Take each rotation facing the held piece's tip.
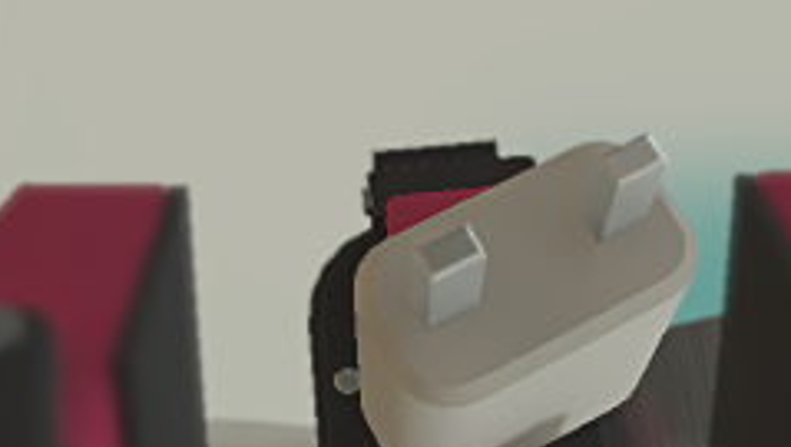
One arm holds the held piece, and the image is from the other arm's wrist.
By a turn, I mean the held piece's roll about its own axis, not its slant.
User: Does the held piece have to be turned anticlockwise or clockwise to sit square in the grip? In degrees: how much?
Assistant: 22° clockwise
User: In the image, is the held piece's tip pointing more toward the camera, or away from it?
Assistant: toward
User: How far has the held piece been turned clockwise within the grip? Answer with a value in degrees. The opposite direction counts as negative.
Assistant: -22
